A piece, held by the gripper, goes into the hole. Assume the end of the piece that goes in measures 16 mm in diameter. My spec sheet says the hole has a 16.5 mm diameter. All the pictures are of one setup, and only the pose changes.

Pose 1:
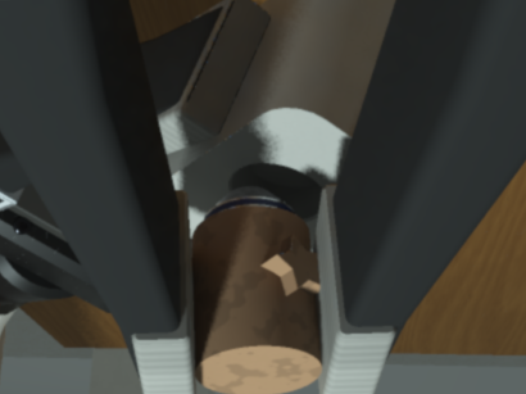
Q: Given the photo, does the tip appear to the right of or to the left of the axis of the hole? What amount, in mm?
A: left, 4.5 mm

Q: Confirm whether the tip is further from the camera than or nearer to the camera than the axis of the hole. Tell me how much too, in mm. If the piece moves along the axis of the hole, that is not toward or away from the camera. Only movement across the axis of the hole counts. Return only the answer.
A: further, 0.8 mm

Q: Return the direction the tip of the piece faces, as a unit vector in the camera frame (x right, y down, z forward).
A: [-0.01, -0.87, 0.49]

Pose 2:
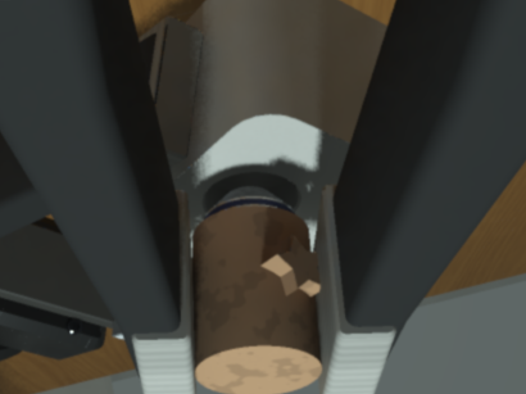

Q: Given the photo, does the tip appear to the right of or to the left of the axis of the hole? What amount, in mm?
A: left, 0.5 mm

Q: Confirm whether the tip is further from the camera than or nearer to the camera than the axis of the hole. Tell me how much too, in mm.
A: nearer, 2.6 mm

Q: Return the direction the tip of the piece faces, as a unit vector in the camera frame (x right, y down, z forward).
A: [-0.01, -0.87, 0.49]

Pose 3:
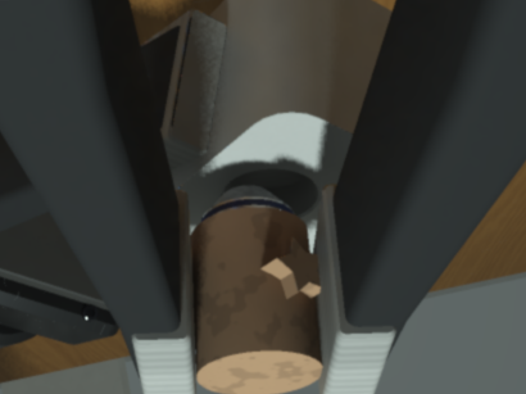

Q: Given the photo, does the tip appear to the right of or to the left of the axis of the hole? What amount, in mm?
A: left, 4.3 mm

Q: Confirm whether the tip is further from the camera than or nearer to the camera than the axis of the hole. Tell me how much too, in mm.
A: nearer, 3.0 mm

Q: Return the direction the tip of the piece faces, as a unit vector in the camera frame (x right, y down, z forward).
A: [-0.03, -0.89, 0.45]
